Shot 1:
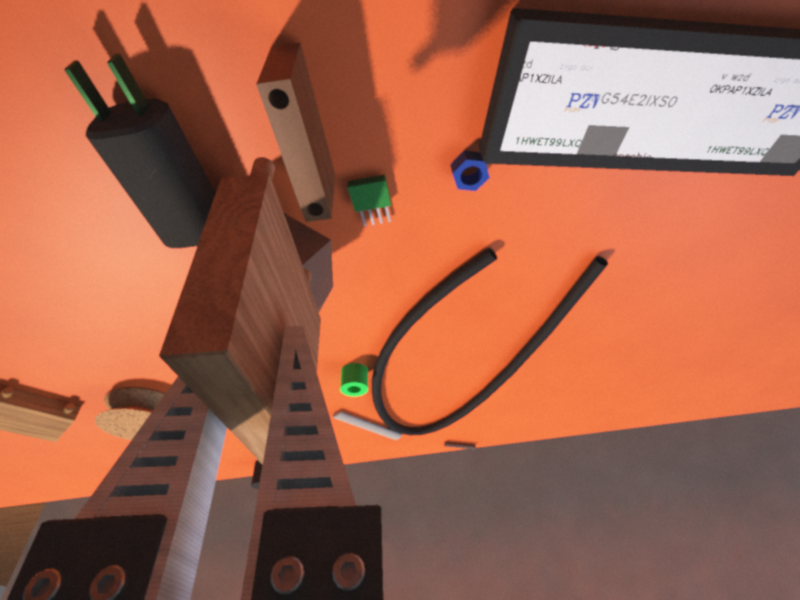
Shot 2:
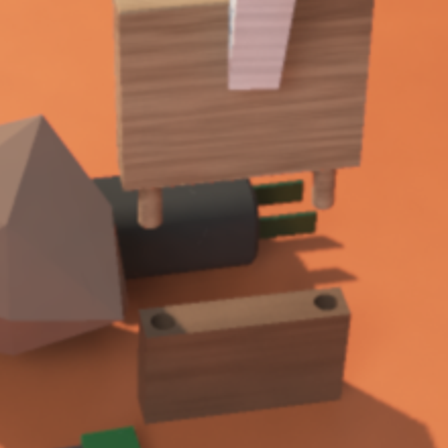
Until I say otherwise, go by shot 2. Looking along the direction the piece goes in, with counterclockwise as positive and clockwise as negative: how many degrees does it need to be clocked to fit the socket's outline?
3°
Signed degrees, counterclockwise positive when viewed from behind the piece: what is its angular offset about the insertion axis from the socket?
-3
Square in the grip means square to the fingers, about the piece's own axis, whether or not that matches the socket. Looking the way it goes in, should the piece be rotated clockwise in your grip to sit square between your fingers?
Yes
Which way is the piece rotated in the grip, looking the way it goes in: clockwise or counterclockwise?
counterclockwise
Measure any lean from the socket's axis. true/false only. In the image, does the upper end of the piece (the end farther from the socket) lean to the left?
true
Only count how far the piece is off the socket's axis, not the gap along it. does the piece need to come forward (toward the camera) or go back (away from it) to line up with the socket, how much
forward, 0.7 mm
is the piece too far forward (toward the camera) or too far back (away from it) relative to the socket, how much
too far back, 0.7 mm
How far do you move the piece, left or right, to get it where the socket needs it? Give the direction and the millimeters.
3.2 mm right
